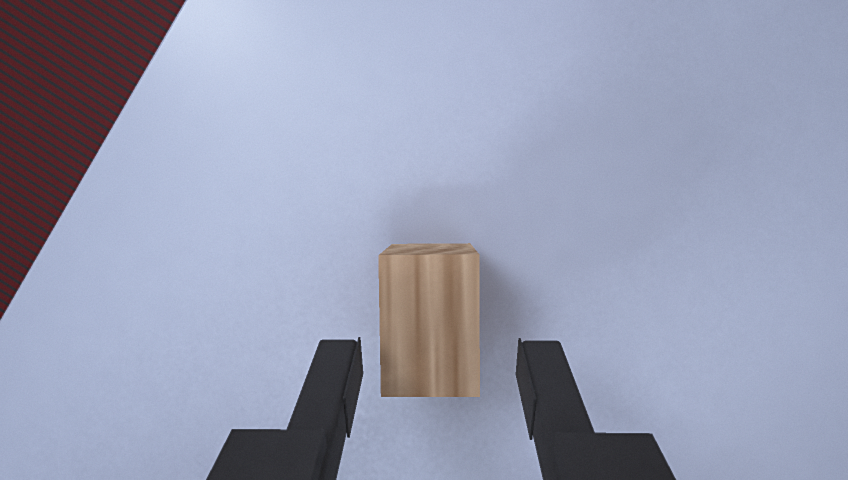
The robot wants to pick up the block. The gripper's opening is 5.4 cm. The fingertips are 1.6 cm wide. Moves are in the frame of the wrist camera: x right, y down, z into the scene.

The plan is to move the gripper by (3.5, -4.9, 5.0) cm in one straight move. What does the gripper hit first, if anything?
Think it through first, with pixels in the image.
Path of the gripper's tip: (439, 355) to (512, 220)
Height above the table: 5.8 cm to 0.4 cm
After 1.3 cm, a finger hits the block at (379, 312).
Answer: The block

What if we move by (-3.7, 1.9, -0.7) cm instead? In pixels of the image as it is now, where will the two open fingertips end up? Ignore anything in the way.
(249, 415) and (410, 417)
